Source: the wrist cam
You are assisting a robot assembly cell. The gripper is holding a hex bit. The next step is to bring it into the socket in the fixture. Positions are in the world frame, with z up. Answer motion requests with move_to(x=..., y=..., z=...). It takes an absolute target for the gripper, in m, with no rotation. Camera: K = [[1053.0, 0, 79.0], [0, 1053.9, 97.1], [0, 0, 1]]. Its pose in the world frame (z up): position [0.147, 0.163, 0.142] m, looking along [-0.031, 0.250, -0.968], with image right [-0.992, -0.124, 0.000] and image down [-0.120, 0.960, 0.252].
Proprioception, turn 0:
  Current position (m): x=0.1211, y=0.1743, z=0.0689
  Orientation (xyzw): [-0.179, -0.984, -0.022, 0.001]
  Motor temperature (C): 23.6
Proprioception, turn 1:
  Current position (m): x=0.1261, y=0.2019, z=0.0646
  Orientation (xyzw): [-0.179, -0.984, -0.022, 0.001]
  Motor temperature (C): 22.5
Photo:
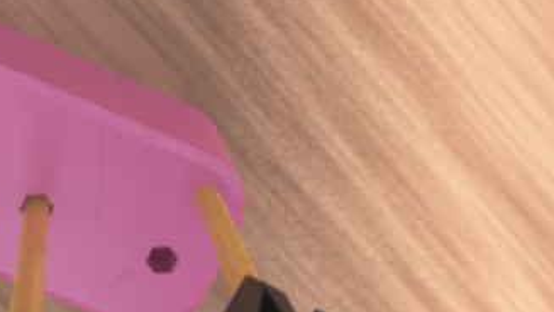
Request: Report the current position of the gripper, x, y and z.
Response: x=0.1261, y=0.2019, z=0.0646

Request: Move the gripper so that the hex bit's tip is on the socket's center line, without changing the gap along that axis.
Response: move_to(x=0.1301, y=0.2110, z=0.0646)

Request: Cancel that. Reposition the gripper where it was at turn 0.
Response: move_to(x=0.1211, y=0.1743, z=0.0689)
